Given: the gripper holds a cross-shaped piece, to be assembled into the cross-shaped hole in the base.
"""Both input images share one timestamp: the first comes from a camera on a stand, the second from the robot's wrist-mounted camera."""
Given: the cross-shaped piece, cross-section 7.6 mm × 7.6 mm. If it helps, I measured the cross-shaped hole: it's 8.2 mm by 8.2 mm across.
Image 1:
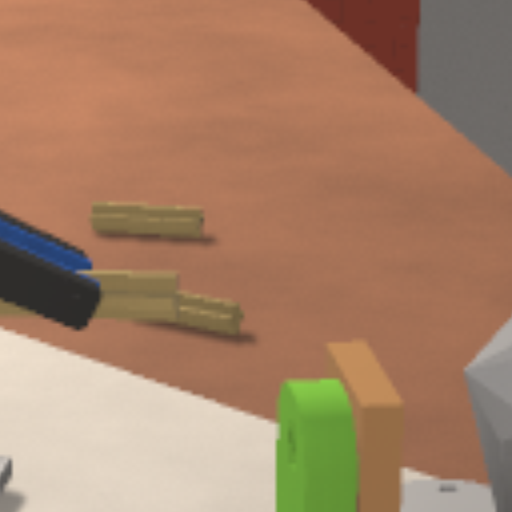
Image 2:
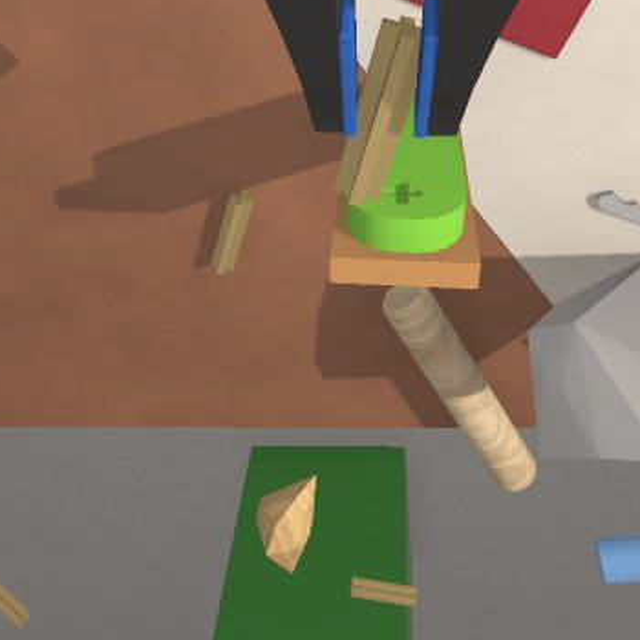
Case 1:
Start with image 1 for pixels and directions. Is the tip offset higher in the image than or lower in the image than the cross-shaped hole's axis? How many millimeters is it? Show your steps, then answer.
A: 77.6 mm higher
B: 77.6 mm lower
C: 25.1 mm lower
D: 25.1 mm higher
Tip at [176, 296], cross-shaped hole at [291, 443]
Gap along the axis ≈ 21.0 mm
Pushed straight in, it lands at [303, 290]
Its miss has a component of 152.1 px toward the top of the picture
Scale that way ≈ 6.07 px/mm
Offset = 152.1 / 6.07 = 25.1 mm
Answer: D
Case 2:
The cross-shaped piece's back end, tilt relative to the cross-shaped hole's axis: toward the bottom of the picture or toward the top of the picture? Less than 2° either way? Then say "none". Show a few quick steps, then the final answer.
Tip at [176, 296]
10 mm back along its center line: [115, 295]
If it were straight, that would be at [115, 300]
The difference has a component of 5.3 px toward the top of the picture
At about 6.23 px/mm, that's 5.3 / 6.23 = 0.9 mm
Its back end leans asin(0.9 / 10) = 5° that way, so its tip points toward the bottom of the picture
Answer: up
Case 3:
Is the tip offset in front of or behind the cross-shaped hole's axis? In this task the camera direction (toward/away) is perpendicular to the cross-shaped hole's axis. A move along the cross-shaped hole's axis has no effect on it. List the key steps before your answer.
Image 1: tip at [176, 296], cross-shaped hole at [291, 443]
Image 2: tip at [356, 191], cross-shaped hole at [402, 192]
Let g be the gap along the axis, d the offset away from image 1's camera, and s the offset downward in image 1
s ≈ -25.1 mm
In image 1 it looks 17.3 mm out along the axis: 0.98 g + 0.17 d = 17.3
In image 2 it looks -7.5 mm across the axis (right is positive): 0.93 d - 0.38 s = -7.5
Solving: g = 20.8 mm, d = -18.3 mm
Answer: in front
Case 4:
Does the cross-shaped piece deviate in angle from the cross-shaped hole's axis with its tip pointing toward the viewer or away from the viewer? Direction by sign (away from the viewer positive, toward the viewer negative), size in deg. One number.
-13
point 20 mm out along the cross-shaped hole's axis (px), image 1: [175, 450]
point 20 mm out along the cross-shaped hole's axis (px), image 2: [406, 110]
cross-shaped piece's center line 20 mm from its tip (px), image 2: [389, 87]
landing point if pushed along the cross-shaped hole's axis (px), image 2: [355, 288]
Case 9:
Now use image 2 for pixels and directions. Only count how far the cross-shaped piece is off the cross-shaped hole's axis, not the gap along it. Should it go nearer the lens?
No
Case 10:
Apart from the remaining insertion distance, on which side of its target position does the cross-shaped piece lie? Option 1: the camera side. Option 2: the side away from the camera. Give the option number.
1
